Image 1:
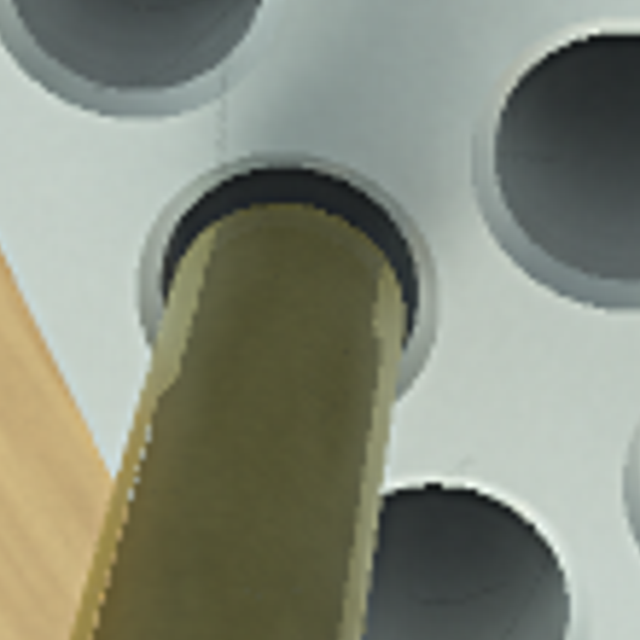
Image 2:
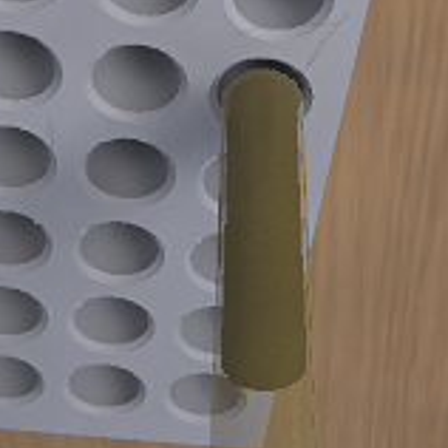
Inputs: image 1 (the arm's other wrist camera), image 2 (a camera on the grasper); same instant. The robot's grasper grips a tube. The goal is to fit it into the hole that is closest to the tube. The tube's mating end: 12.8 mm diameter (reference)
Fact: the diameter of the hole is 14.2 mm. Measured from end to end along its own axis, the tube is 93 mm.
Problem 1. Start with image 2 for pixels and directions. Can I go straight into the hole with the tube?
Yes. It's lined up and straight, so guide it straight in.
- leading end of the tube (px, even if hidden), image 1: (288, 307)
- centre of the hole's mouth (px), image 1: (287, 297)
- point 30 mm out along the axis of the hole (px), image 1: (232, 554)
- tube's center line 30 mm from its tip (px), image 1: (232, 566)
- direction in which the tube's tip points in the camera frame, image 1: [0.14, -0.19, 0.97]
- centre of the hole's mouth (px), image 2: (260, 97)
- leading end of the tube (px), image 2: (262, 96)
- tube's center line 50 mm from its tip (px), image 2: (263, 356)
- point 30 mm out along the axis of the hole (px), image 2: (261, 239)
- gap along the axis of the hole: 0 mm
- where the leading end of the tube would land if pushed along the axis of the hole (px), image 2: (262, 95)
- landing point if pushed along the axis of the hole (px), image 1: (288, 306)
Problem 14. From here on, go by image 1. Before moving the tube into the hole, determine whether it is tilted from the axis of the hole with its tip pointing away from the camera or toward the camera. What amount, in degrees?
0 deg
